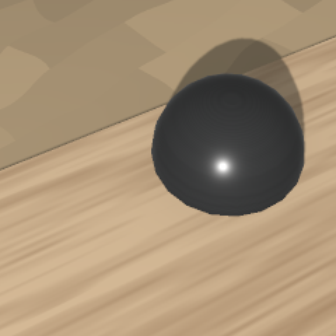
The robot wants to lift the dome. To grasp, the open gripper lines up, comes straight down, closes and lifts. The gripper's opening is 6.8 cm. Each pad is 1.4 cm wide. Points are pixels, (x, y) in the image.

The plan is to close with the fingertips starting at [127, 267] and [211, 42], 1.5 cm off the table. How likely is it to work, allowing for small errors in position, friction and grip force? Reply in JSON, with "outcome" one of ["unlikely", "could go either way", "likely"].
{"outcome": "unlikely"}
